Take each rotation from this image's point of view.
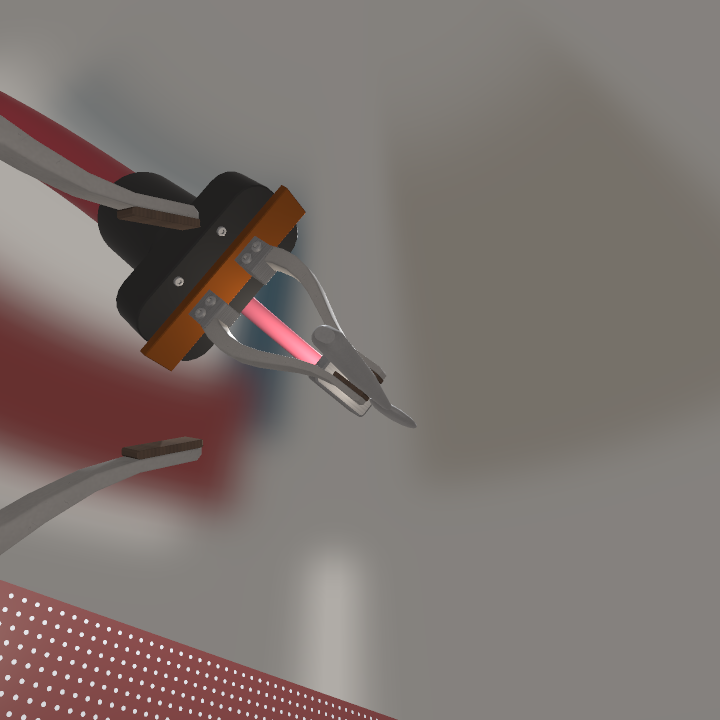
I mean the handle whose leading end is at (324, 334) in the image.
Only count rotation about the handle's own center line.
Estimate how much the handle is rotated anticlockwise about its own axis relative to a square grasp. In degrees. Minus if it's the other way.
10
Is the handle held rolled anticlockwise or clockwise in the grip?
Anticlockwise
